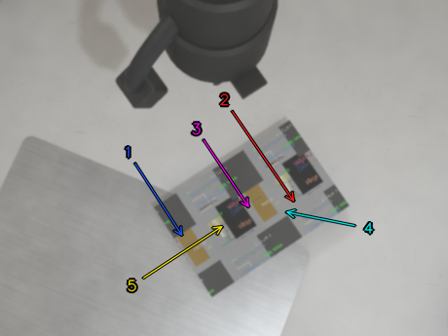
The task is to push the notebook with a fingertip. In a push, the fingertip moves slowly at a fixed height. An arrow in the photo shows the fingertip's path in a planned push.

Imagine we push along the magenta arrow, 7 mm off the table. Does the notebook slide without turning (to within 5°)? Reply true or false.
true
